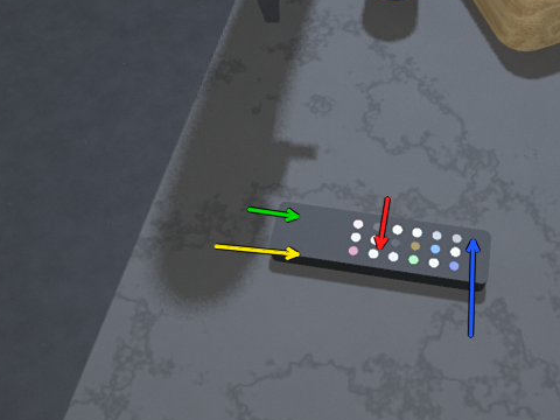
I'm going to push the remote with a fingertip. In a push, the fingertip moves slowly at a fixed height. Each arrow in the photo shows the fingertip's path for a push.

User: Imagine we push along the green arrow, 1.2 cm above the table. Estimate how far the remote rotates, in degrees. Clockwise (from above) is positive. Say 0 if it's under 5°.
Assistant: 0
